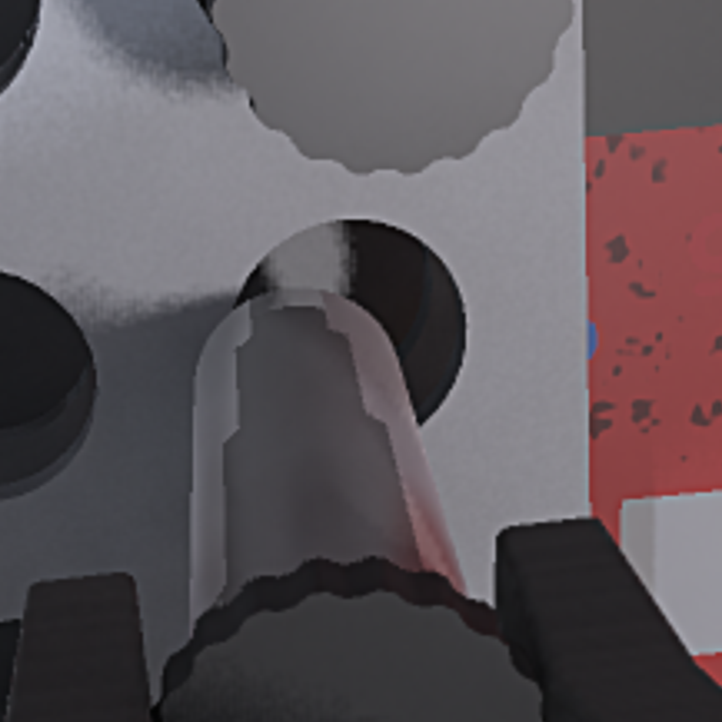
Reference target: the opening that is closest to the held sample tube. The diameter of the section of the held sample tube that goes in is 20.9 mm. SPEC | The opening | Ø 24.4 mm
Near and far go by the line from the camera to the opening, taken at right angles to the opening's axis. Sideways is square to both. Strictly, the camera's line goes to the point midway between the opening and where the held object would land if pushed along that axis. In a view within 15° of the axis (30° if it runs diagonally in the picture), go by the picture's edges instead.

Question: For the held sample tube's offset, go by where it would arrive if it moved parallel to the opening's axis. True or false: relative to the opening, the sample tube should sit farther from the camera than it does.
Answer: False
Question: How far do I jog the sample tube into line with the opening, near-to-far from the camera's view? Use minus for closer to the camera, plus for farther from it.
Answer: -1.8 mm
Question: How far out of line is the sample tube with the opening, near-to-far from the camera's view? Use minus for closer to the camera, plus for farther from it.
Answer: +1.8 mm
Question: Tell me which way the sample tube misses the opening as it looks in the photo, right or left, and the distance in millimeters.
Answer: Left, 6.5 millimeters
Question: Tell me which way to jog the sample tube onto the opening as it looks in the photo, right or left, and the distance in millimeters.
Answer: Right, 6.5 millimeters
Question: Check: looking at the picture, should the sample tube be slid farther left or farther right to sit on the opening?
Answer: Farther right
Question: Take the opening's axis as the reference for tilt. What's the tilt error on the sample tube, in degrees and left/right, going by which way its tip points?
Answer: 4° right
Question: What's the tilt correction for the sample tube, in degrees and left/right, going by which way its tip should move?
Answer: 4° left
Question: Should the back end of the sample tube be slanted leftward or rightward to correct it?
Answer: It should be slanted rightward.
